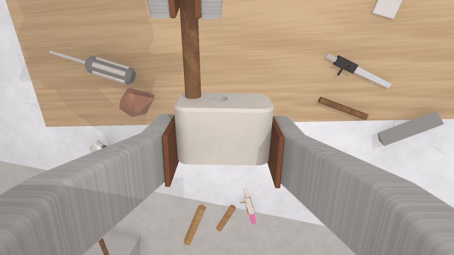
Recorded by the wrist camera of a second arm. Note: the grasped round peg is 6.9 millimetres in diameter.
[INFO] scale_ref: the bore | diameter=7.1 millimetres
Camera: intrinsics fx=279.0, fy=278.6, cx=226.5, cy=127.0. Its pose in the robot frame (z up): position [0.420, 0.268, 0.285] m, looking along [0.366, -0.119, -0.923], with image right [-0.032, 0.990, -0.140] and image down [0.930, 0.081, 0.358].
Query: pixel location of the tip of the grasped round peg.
(193, 96)
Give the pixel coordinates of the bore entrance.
(219, 98)
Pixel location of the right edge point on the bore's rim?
(227, 98)
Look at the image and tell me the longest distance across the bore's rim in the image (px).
16 px
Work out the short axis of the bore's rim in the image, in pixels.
6 px
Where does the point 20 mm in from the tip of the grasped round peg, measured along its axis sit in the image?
(190, 48)
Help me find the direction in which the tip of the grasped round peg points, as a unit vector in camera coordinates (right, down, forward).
[0.00, 0.92, 0.40]
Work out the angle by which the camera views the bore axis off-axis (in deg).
69°
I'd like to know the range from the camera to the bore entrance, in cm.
12.1 cm
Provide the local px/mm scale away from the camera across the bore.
0.8
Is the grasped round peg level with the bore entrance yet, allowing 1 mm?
Yes
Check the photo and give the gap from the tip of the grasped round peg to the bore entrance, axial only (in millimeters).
0 mm
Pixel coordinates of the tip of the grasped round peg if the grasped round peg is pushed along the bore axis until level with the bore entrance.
(193, 97)
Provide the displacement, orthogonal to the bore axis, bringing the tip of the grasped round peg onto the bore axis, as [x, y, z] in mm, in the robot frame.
[-0.1, 11.5, -0.5]
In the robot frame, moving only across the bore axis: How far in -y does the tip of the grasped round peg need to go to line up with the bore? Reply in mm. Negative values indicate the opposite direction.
-11
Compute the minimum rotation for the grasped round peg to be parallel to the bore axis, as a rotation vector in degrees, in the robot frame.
[0, 3, -2]
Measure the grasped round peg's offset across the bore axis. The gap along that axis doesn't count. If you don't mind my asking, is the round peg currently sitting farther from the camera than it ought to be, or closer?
farther
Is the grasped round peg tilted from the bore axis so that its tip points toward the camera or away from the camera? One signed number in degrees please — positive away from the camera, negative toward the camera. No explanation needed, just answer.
-3
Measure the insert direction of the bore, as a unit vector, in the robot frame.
[1.00, 0.00, -0.10]
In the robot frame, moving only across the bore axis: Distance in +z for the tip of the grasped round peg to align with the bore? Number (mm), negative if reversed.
-1
